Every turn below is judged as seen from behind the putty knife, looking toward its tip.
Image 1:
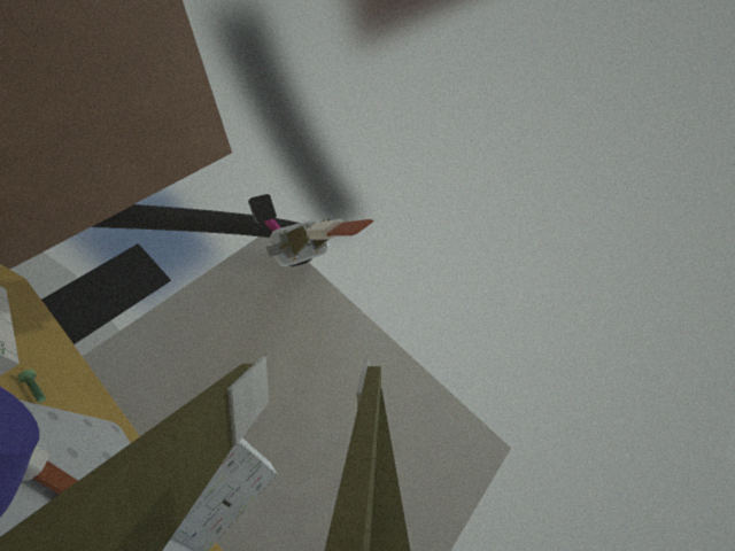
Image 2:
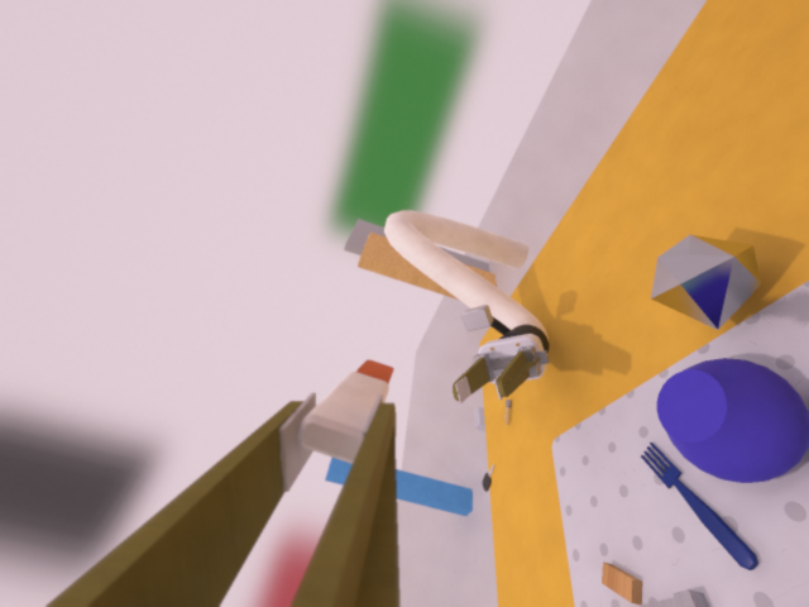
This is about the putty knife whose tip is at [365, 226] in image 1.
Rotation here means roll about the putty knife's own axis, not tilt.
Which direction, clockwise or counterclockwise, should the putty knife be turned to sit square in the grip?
Counterclockwise
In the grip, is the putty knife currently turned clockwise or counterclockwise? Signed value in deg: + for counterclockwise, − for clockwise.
-18
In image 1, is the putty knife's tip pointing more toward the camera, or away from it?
Toward
